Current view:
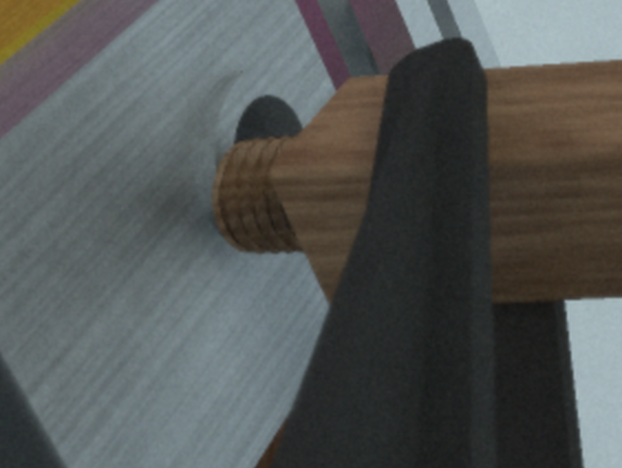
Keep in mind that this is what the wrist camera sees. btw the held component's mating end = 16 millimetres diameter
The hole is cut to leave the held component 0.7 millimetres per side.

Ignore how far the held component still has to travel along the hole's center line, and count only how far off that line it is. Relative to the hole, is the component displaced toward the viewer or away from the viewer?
Toward the viewer

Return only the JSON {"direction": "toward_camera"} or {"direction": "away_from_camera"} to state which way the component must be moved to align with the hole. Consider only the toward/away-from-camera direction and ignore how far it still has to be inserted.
{"direction": "away_from_camera"}

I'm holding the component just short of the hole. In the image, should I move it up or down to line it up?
up

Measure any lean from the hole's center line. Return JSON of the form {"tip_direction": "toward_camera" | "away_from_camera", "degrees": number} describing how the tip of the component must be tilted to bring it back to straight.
{"tip_direction": "toward_camera", "degrees": 2}

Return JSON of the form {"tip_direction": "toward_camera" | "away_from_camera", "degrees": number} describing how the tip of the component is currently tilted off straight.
{"tip_direction": "away_from_camera", "degrees": 2}

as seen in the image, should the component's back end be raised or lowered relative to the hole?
it should be raised.

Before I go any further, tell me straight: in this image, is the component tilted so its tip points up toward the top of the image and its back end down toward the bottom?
Yes
